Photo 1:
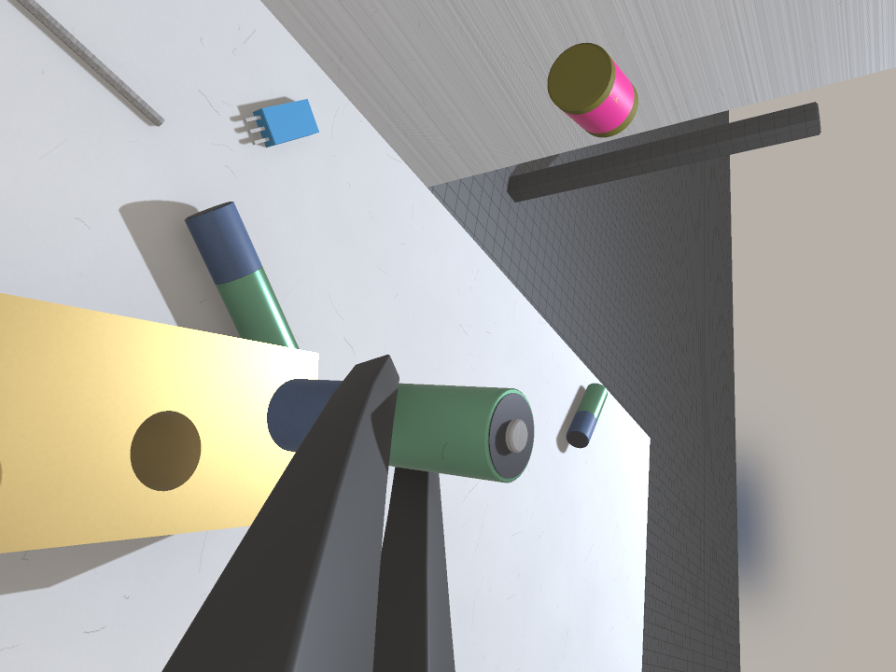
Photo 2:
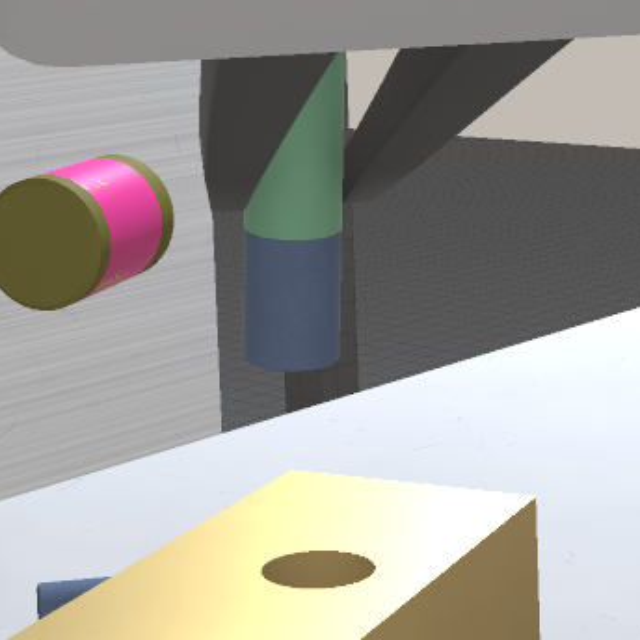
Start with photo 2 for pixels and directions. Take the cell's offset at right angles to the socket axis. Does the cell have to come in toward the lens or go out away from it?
in

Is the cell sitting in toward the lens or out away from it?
out

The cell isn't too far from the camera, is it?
Yes, it is.

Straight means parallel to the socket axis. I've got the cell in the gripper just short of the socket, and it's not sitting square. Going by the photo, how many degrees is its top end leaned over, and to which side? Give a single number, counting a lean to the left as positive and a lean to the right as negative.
-3°

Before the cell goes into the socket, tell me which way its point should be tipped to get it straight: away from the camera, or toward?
Toward

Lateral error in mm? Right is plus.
-2.7 mm

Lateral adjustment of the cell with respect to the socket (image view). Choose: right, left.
Right

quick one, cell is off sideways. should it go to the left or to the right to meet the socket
to the right
